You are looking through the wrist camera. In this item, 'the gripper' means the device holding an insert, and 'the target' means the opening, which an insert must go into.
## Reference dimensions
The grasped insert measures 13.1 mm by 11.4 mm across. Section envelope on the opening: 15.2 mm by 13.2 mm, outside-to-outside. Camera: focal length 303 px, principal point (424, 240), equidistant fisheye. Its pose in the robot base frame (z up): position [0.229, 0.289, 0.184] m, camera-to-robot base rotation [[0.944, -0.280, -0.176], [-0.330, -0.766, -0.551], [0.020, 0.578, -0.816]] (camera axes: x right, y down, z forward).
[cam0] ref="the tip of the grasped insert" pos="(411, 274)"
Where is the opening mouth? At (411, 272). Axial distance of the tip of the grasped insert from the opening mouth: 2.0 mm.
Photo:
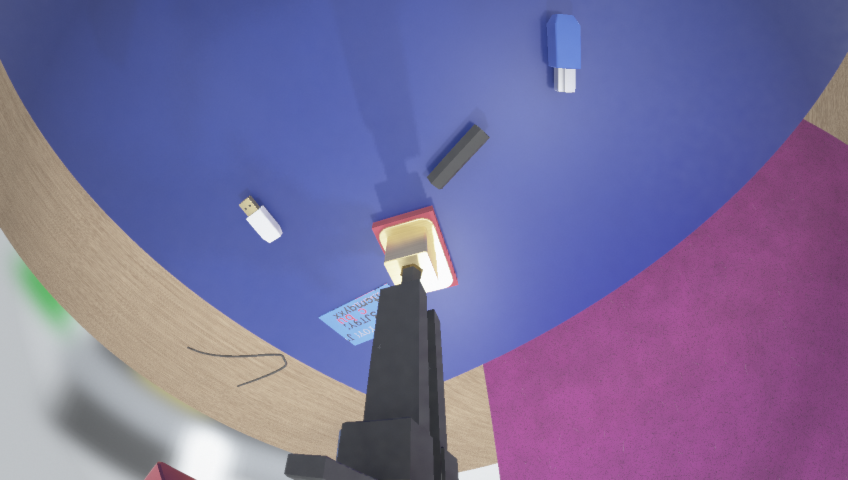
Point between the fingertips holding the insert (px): (411, 304)
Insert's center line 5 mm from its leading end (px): (410, 279)
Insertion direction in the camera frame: [-0.02, -0.58, 0.82]
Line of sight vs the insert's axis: 35°
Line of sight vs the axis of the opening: 42°
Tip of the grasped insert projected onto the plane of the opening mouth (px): (411, 272)

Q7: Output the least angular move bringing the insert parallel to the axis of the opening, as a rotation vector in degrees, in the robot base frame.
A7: [8, 0, 0]

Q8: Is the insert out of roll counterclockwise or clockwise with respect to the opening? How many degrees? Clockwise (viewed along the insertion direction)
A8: 2° counterclockwise

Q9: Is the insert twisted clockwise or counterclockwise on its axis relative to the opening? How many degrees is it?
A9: 2° counterclockwise

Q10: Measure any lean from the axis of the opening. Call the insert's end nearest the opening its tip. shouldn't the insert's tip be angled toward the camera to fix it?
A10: yes

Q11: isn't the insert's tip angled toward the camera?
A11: no

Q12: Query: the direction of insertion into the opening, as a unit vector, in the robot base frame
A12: [0.00, 0.00, -1.00]

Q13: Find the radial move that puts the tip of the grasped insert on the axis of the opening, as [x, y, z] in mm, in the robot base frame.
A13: [0.1, -0.2, 0.0]
